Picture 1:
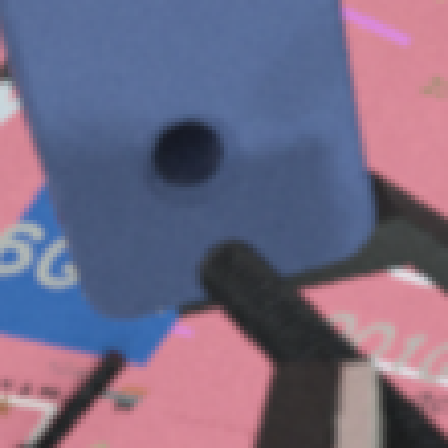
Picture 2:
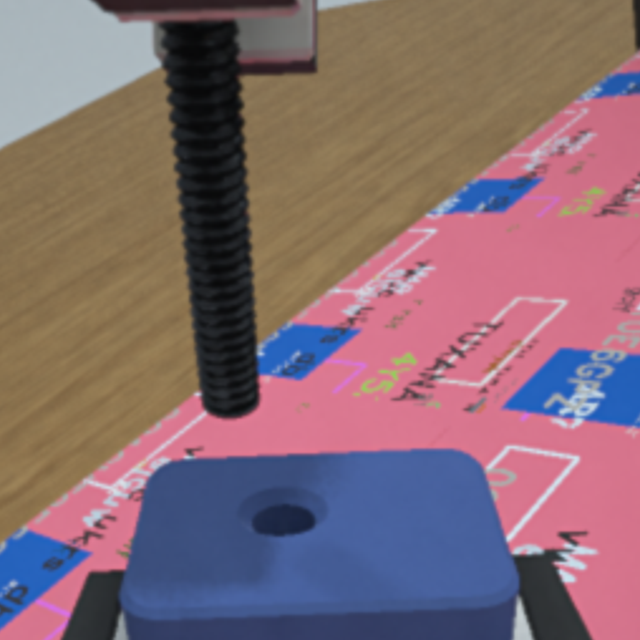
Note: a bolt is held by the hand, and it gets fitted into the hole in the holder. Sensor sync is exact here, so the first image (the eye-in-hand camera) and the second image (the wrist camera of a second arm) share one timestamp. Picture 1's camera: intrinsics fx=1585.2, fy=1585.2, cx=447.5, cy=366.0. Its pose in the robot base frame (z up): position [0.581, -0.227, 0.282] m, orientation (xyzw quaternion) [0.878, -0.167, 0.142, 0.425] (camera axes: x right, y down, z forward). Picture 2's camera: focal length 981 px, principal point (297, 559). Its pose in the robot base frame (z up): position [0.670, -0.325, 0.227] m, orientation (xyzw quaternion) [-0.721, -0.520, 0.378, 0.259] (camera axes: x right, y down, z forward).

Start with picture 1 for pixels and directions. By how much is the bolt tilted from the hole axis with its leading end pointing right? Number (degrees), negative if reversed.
-11

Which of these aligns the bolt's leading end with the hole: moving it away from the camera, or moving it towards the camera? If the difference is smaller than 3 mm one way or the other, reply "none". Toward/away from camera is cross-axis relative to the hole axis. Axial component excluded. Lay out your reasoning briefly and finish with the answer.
Picture 1: leading end at (226, 268), hole at (191, 160)
Picture 2: leading end at (231, 402), hole at (282, 510)
Let g be the gap along the axis, d the offset away from picture 1's camera, and s the offset to the right in picture 1
s ≈ -1.5 mm
In picture 1 it looks 9.6 mm out along the axis: 0.48 g + 0.88 d + 0.01 s = 9.6
In picture 2 it looks 10.8 mm out along the axis: 0.84 g - 0.09 d - 0.53 s = 10.8
Solving: g = 12.4 mm, d = 4.2 mm
So: Towards
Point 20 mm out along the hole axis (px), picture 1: (246, 267)
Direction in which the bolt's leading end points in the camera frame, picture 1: [-0.51, -0.46, 0.73]
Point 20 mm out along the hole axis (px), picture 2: (271, 327)
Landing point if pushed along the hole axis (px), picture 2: (240, 509)
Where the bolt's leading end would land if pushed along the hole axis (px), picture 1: (194, 203)
